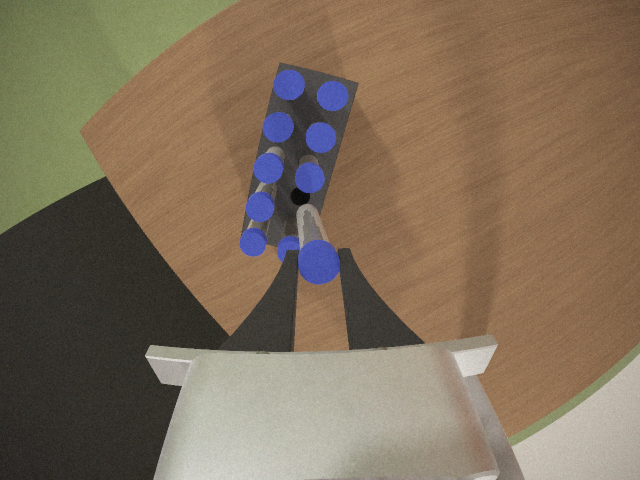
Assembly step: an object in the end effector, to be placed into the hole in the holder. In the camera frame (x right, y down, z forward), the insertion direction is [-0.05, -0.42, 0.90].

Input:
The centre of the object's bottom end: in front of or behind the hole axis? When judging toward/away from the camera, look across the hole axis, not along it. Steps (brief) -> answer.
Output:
Tip at (307, 214), hole at (300, 196)
Gap along the axis ≈ 34.5 mm
Pushed straight in, it lands at (306, 200)
Its miss has a component of 4.2 px away from the viewer
Scale that way ≈ 1.11 px/mm
Offset = 4.2 / 1.11 = 3.8 mm
Answer: behind

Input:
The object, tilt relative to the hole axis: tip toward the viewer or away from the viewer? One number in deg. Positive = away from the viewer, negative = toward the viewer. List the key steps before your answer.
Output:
If it were straight, the object would be seen about 20° from end-on
It's seen about 15° from end-on
Its tail end leans 20 - 15 = 5° toward the viewer, so its tip points away from the viewer
Answer: 5

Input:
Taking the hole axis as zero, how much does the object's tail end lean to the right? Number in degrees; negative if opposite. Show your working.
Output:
Tip at (307, 214)
50 mm back along its center line: (312, 235)
If it were straight, that would be at (308, 242)
The difference has a component of 4.1 px to the right
At about 1.66 px/mm, that's 4.1 / 1.66 = 2.5 mm
Its tail end leans asin(2.5 / 50) = 3° that way, so its tip points to the left
Answer: 3
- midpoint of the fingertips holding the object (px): (318, 253)
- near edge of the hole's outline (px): (300, 186)
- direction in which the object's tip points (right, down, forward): [-0.10, -0.34, 0.94]
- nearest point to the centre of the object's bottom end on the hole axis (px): (299, 209)
